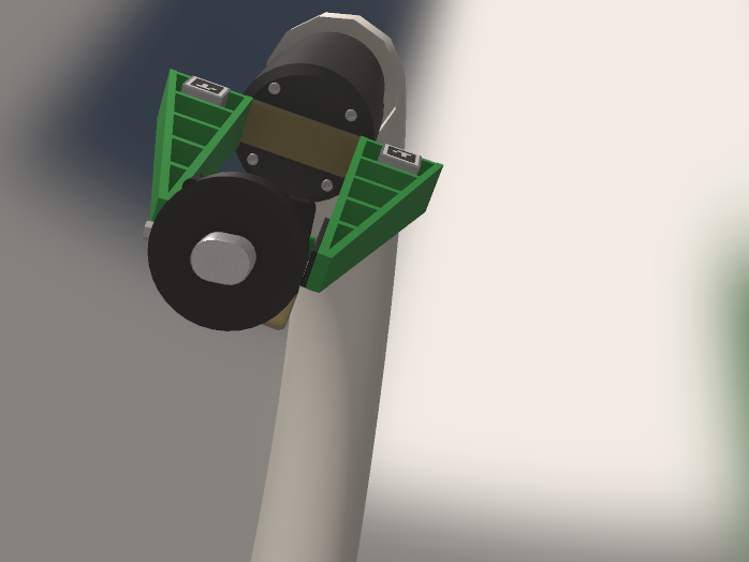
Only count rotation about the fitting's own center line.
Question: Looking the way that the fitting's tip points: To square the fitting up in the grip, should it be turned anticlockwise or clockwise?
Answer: Anticlockwise

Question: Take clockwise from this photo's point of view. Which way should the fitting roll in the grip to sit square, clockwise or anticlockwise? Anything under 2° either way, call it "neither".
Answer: Clockwise
